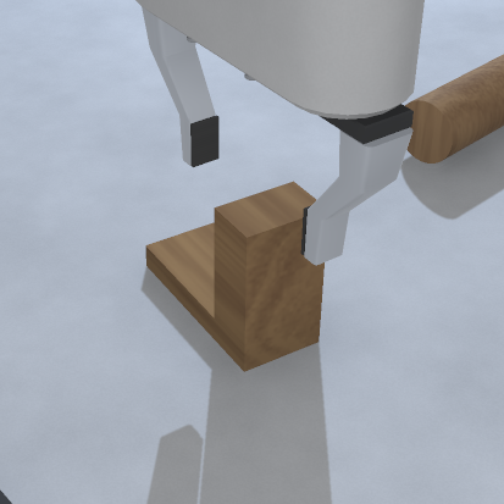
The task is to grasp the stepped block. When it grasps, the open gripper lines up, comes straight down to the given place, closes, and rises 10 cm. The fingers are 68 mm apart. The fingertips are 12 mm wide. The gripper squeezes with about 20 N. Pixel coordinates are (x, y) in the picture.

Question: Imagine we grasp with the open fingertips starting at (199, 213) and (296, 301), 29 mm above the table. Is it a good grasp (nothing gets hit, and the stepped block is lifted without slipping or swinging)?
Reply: Yes.
